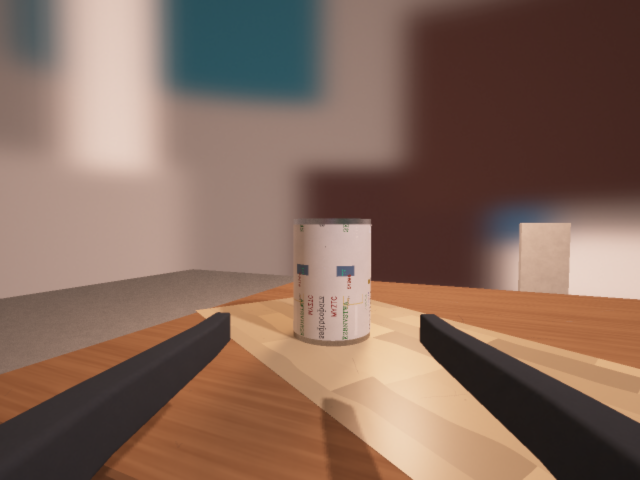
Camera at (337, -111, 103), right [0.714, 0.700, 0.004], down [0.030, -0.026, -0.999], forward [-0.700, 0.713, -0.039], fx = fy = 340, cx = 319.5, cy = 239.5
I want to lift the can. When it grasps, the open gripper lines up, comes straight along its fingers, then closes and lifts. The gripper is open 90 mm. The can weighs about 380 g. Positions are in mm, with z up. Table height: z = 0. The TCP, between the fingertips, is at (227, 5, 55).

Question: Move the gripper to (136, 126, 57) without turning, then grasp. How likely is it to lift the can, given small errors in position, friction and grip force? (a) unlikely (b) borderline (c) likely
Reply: a

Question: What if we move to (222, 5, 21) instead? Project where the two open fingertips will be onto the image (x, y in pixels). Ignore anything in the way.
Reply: (225, 394) and (409, 396)

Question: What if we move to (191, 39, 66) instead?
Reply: (248, 285) and (393, 286)

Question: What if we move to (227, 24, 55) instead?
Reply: (263, 319) and (438, 320)

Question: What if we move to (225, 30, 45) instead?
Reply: (270, 335) and (439, 336)
